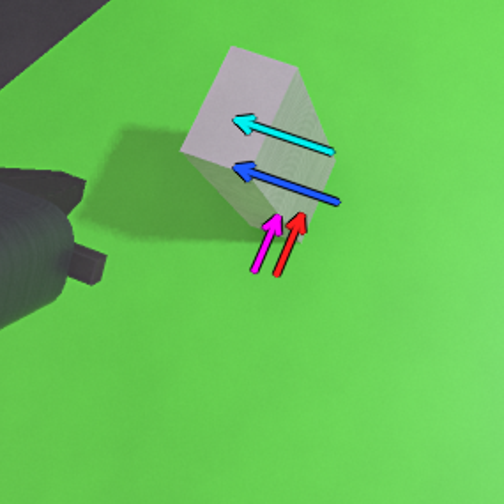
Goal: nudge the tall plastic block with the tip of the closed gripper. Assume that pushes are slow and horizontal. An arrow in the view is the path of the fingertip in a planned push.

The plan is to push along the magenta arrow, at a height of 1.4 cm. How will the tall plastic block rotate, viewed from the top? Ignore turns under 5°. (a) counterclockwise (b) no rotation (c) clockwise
b
